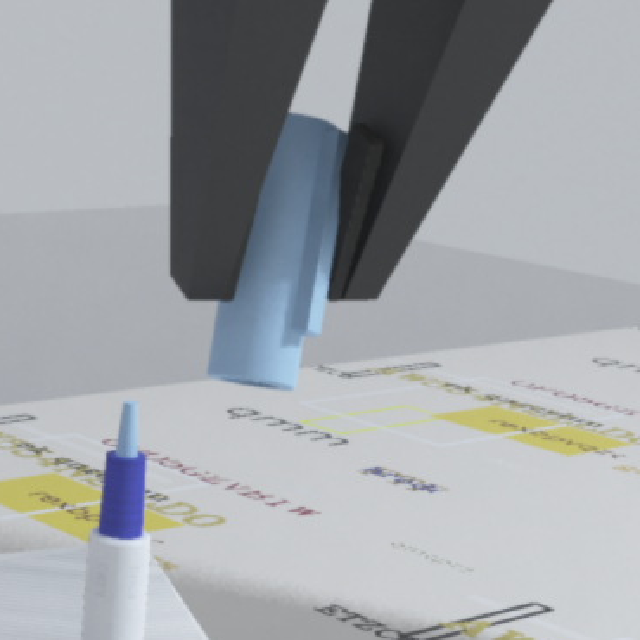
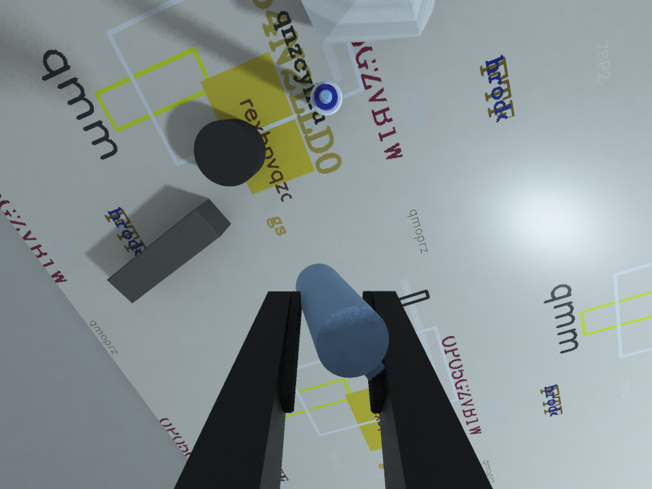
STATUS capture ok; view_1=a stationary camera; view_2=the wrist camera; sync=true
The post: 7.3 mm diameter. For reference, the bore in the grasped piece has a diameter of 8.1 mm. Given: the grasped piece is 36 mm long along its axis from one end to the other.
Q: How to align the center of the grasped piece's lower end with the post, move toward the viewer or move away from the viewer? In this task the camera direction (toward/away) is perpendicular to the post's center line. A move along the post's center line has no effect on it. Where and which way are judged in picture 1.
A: Away
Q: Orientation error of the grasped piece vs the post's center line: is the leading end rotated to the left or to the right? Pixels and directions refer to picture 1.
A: Left
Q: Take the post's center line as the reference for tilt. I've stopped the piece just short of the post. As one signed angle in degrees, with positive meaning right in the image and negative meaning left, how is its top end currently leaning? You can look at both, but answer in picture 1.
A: 5°
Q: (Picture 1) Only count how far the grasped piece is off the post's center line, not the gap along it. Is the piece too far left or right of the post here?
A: right
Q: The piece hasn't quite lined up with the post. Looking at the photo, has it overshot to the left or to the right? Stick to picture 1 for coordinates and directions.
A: It has overshot to the right.
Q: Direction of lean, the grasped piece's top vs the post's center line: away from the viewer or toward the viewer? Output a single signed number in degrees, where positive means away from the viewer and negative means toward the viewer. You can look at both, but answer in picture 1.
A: 17
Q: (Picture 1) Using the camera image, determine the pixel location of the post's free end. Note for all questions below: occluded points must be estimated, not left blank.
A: (130, 402)
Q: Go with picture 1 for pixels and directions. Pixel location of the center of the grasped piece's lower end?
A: (250, 383)
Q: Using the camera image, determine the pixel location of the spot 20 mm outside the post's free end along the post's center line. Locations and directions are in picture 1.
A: (139, 279)
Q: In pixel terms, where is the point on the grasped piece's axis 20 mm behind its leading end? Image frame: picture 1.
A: (273, 239)
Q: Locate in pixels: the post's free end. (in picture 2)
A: (325, 95)
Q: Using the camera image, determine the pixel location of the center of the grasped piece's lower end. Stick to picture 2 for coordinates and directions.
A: (318, 285)
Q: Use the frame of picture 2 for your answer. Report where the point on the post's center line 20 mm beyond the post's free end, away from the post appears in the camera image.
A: (323, 91)
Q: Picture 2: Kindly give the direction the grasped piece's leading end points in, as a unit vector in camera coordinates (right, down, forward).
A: [-0.18, -0.13, 0.98]
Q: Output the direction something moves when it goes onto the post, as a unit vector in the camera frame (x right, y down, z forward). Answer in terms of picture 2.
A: [0.01, -0.37, 0.93]
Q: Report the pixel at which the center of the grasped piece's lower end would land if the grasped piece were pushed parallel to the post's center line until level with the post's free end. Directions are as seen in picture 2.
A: (319, 262)
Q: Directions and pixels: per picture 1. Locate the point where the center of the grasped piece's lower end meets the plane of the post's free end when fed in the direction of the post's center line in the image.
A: (241, 485)
